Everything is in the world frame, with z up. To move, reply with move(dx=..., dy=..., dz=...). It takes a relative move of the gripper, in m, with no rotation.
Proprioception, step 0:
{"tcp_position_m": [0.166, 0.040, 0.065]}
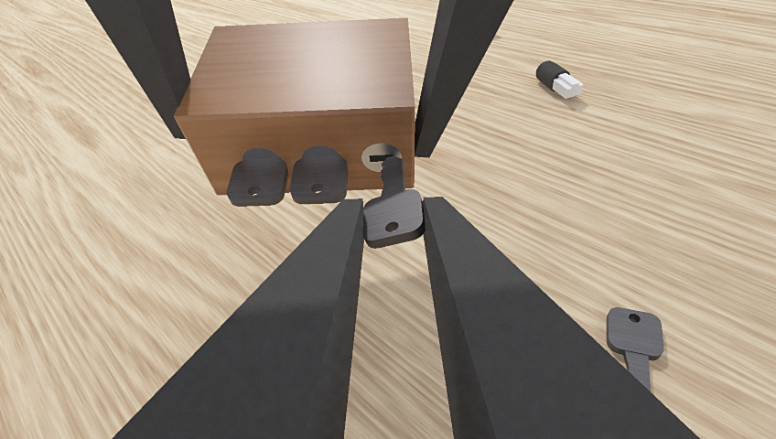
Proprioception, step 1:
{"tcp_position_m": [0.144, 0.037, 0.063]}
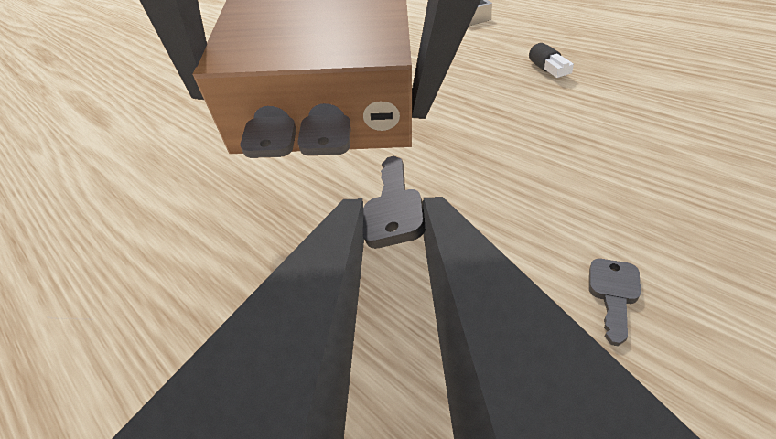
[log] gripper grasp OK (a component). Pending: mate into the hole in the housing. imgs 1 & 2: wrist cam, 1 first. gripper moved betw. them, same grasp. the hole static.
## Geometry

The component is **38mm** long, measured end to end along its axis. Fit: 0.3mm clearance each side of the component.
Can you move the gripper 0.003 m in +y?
move(dx=0.000, dy=0.003, dz=0.000)
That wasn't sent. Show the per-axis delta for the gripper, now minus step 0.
[-0.022, -0.003, -0.002]
